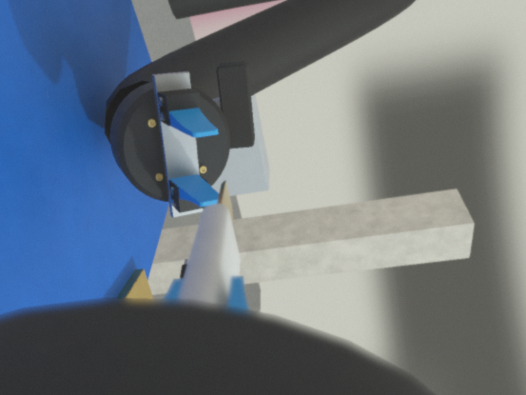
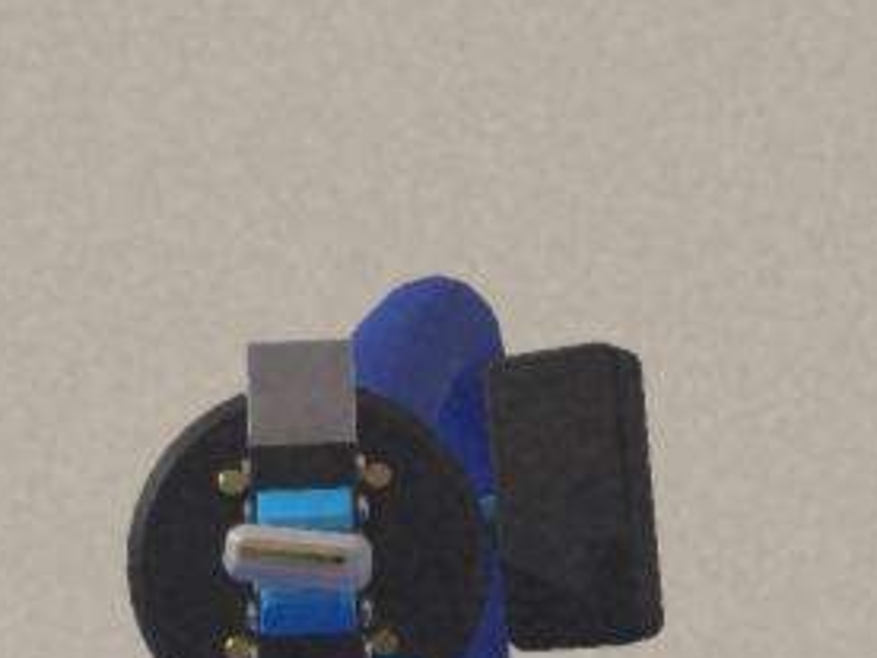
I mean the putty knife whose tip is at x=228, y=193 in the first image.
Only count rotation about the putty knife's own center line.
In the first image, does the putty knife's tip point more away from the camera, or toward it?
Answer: Away
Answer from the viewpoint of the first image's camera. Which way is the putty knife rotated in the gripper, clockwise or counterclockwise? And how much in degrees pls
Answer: Counterclockwise, 8°
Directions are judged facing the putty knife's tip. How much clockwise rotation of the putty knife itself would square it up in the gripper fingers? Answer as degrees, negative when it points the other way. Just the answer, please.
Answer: -8
